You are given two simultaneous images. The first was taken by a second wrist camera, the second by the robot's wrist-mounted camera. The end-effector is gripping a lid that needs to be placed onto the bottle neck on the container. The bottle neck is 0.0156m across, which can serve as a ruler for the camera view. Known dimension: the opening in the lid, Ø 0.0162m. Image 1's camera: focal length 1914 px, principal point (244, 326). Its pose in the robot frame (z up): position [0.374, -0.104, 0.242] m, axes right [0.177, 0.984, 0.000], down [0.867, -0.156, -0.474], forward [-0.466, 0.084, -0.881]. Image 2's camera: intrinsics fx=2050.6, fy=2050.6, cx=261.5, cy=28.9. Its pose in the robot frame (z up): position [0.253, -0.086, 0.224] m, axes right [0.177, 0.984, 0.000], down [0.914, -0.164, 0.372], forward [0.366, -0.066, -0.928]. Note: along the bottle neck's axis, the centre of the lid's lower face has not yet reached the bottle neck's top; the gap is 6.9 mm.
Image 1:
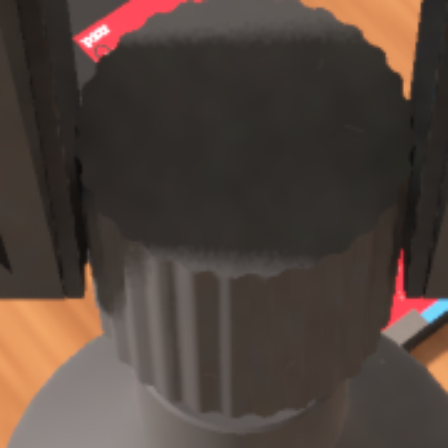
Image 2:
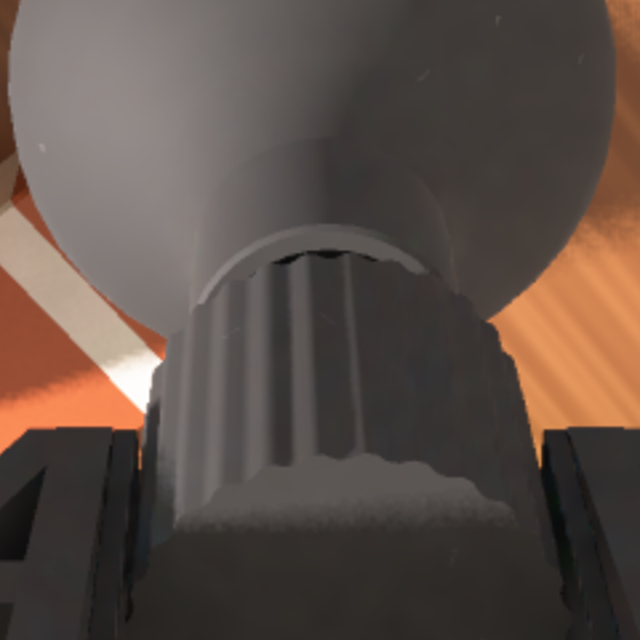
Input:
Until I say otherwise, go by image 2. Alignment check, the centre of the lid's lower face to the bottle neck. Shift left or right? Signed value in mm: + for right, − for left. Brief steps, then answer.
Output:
Leading end at (334, 421), bottle neck at (327, 351)
Gap along the axis ≈ 6.9 mm
Pushed straight on, it lands at (330, 353)
Its miss has a component of 3.5 px right
Scale that way ≈ 17.93 px/mm
Offset = 3.5 / 17.93 = 0.2 mm
Final answer: -0.2

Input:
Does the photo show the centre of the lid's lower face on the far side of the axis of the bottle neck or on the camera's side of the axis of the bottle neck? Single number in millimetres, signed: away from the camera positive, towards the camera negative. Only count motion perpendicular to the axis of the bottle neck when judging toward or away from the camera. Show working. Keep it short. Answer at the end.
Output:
Image 2: leading end at (334, 421), bottle neck at (327, 351)
Image 1: leading end at (244, 283), bottle neck at (241, 330)
Let g be the gap along the axis, d the offset away from image 2's camera, and s the offset to the right in image 2
s ≈ 0.2 mm
In image 2 it looks 3.7 mm out along the axis: 0.51 g + 0.86 d = 3.7
In image 1 it looks 3.2 mm out along the axis: 0.47 g - 0.88 d + 0.05 s = 3.2
Solving: g = 7.0 mm, d = 0.1 mm
Final answer: 0.1
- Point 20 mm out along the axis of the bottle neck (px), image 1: (241, 174)
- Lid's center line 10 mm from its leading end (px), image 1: (244, 203)
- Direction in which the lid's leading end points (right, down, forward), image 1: [0.00, 0.47, 0.88]
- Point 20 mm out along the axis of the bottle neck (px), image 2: (339, 572)
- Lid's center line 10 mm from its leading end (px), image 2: (341, 535)
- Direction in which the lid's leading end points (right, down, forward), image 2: [0.00, -0.37, 0.93]
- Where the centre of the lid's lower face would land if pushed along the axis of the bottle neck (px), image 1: (244, 331)

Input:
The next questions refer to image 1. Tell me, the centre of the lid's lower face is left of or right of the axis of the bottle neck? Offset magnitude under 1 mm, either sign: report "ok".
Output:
ok
